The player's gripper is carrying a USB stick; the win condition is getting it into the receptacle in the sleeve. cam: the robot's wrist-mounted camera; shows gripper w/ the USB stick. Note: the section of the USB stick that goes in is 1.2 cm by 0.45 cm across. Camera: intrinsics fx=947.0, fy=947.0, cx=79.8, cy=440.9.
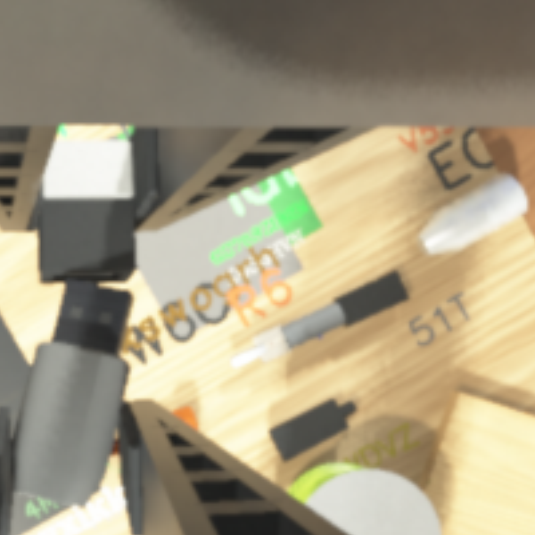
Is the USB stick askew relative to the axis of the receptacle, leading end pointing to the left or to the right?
Right
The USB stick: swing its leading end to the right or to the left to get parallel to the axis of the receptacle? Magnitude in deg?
16° left
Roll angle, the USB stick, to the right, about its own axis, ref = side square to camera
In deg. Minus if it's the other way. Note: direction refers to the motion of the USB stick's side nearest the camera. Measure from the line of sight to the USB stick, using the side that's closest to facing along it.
-14
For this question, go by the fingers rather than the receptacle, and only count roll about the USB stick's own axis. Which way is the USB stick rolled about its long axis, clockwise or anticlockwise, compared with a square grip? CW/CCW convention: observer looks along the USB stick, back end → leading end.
Anticlockwise
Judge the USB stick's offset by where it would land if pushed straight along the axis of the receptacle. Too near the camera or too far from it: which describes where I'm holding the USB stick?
Too near the camera.
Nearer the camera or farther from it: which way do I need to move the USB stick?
Farther from it.
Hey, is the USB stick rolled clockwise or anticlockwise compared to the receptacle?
Anticlockwise
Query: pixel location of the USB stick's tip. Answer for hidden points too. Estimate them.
[101, 287]
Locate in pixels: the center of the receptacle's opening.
[87, 277]
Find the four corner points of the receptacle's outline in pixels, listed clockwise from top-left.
[54, 275], [122, 274], [118, 280], [51, 281]
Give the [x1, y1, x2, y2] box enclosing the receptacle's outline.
[51, 274, 122, 281]
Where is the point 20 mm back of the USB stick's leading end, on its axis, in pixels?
[73, 397]
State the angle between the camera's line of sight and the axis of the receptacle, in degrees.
76
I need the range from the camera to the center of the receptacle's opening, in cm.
17.4 cm
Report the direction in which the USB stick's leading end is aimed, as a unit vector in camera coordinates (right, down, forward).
[0.24, -0.97, 0.09]
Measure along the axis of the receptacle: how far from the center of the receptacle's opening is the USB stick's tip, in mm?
3.1 mm
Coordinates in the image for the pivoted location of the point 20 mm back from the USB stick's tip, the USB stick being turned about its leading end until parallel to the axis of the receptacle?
[106, 401]
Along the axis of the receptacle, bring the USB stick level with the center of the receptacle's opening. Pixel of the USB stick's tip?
[100, 270]
